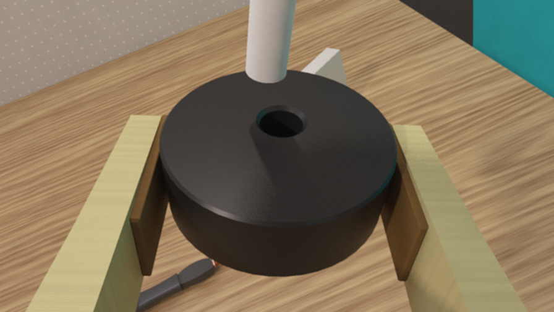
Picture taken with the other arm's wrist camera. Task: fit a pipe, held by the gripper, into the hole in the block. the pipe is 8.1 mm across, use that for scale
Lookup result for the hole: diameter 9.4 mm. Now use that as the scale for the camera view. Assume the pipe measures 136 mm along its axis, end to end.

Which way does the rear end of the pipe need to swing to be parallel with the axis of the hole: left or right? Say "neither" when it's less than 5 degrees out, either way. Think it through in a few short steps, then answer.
Tip at (266, 71)
10 mm back along its center line: (270, 24)
If it were straight, that would be at (267, 23)
The difference has a component of 3.2 px right
At about 5.48 px/mm, that's 3.2 / 5.48 = 0.6 mm
Its rear end leans asin(0.6 / 10) = 3° that way, so its tip points left
So: neither

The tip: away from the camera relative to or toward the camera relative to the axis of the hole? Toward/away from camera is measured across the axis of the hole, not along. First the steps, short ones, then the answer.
Tip at (266, 71), hole at (281, 120)
Gap along the axis ≈ 11.3 mm
Pushed straight in, it lands at (264, 116)
Its miss has a component of 3.6 px away from the camera
Scale that way ≈ 2.9 px/mm
Offset = 3.6 / 2.9 = 1.2 mm
So: away
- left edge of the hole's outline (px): (259, 119)
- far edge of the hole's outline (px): (282, 107)
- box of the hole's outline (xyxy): [259, 107, 303, 134]
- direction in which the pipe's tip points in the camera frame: [-0.10, 0.71, 0.70]
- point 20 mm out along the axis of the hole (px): (287, 34)
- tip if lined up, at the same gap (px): (284, 75)
